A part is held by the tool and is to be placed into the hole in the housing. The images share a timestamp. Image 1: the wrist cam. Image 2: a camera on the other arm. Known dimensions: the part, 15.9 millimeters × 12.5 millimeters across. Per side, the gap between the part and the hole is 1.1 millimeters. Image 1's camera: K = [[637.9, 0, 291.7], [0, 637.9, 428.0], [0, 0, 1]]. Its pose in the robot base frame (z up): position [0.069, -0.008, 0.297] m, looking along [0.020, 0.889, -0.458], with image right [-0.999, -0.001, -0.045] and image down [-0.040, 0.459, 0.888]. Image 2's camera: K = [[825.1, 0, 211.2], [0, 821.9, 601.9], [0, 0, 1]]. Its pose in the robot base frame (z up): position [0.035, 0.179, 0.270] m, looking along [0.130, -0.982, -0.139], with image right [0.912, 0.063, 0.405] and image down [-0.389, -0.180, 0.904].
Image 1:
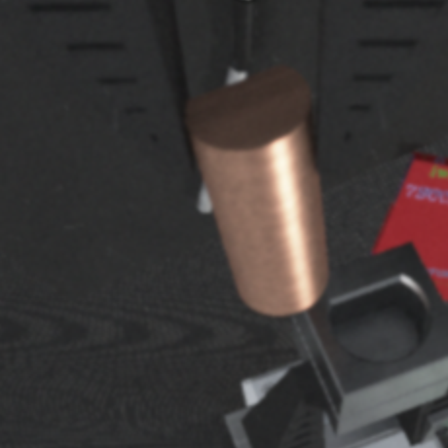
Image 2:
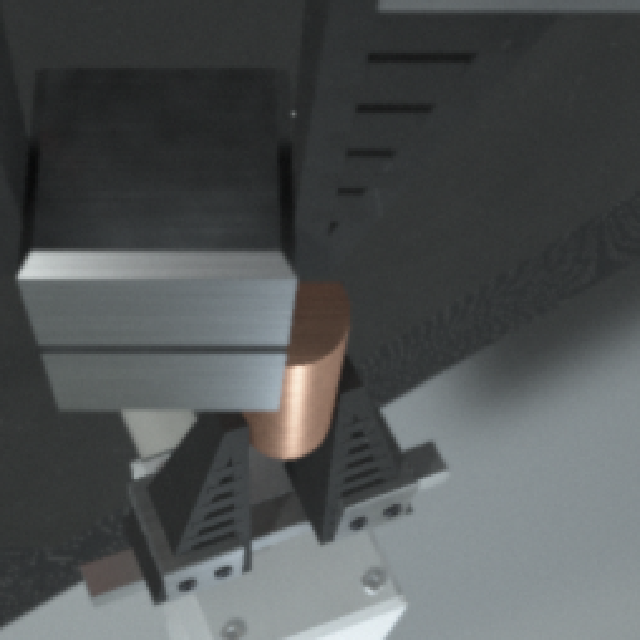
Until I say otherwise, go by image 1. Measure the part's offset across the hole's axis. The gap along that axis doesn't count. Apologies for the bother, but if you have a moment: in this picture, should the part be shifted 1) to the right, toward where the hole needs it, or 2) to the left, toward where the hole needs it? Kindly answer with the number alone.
1

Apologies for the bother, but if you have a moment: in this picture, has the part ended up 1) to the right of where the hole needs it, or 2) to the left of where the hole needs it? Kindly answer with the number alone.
2

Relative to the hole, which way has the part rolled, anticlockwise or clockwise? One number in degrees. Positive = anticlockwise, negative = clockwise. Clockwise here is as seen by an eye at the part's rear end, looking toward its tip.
1

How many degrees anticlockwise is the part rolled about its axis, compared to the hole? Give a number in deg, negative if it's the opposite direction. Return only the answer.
1

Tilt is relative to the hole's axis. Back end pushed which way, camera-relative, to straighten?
Toward the camera.

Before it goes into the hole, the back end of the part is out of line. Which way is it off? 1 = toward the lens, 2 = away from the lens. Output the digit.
2

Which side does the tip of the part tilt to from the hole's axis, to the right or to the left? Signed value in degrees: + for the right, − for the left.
7

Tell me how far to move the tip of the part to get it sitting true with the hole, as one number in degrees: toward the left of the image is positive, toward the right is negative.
7°

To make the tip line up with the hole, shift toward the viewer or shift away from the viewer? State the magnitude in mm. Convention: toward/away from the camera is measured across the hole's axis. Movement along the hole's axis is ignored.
0 mm
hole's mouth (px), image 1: (379, 315)
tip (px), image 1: (282, 276)
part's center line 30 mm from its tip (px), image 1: (252, 132)
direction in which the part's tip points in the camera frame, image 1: [0.11, 0.41, 0.91]
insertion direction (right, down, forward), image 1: [0.01, 0.32, 0.95]
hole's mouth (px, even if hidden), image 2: (170, 320)
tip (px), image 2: (291, 313)
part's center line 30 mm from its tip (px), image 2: (285, 406)
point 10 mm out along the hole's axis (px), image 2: (174, 368)
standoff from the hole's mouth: 10 mm
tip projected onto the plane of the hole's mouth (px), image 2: (298, 262)
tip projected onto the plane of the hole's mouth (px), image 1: (283, 304)

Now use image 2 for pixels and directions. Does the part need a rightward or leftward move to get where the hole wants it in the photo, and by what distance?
Leftward, 15 mm
